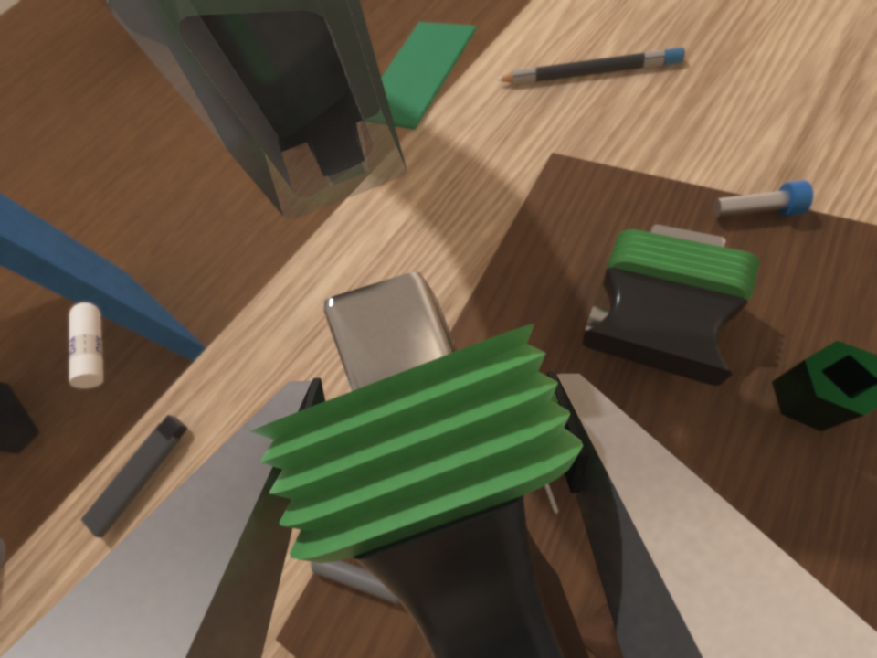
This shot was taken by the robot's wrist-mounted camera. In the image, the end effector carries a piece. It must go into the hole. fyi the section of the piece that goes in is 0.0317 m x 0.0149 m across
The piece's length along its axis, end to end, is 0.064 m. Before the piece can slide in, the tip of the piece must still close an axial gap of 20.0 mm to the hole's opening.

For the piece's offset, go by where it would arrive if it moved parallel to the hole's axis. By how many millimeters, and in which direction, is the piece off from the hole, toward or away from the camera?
23 mm away from the camera
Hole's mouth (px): (303, 114)
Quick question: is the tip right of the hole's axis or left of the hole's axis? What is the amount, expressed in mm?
3 mm right
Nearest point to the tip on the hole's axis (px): (344, 234)
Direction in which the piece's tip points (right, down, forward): [-0.35, -0.93, 0.11]
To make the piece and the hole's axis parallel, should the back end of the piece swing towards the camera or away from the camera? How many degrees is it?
12° towards
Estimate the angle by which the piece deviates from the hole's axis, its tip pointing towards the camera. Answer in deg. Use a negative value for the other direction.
+12
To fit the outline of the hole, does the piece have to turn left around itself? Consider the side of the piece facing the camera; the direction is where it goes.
No
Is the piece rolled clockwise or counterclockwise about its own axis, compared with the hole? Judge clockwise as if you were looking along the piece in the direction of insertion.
Counterclockwise
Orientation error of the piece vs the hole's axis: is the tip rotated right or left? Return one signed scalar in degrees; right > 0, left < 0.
0
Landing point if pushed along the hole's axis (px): (355, 205)
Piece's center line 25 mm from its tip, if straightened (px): (440, 436)
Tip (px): (389, 298)
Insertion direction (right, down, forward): [-0.35, -0.89, 0.30]
